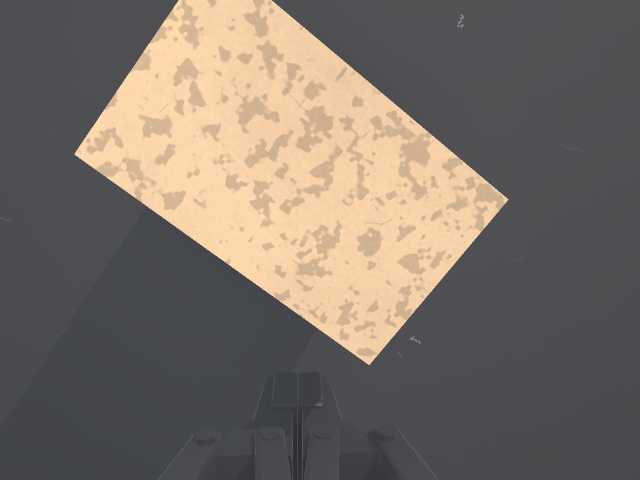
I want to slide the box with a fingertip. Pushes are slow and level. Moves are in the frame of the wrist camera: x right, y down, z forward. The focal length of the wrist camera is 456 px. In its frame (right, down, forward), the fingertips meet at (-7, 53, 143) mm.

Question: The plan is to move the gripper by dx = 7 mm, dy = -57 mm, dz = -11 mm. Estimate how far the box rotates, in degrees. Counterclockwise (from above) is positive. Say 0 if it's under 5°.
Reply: 26
